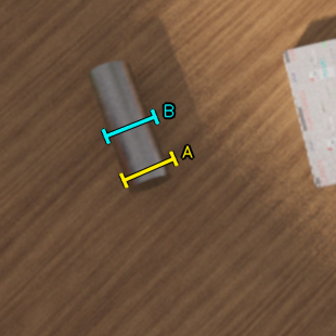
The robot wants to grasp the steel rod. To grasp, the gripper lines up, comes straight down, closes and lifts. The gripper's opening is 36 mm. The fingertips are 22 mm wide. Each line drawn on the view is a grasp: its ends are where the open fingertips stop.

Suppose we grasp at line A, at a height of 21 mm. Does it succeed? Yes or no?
No
